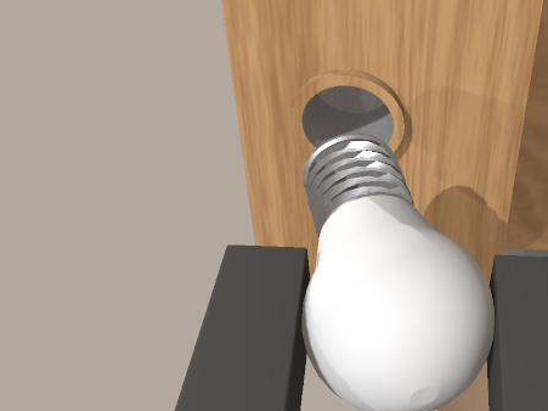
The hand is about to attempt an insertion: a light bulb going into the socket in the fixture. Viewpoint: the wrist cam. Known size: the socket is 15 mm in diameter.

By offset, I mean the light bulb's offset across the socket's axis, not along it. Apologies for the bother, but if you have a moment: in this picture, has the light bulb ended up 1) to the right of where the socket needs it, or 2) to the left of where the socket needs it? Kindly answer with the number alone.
1

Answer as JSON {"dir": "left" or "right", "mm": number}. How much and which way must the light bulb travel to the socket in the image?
{"dir": "left", "mm": 1}

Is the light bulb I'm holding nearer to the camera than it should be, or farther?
It's nearer than it should be.

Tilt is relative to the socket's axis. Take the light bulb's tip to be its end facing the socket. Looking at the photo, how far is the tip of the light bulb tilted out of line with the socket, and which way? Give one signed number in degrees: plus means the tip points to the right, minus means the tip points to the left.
-16°

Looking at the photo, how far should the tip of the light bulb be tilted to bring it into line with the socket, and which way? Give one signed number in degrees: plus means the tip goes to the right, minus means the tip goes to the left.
16°
